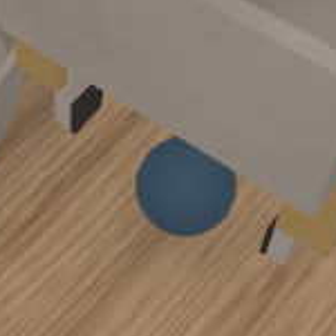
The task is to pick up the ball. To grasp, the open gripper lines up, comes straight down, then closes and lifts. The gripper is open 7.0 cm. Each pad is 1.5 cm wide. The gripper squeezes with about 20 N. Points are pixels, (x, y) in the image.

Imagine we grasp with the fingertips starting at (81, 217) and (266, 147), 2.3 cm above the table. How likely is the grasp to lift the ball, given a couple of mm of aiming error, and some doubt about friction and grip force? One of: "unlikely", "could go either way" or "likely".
could go either way
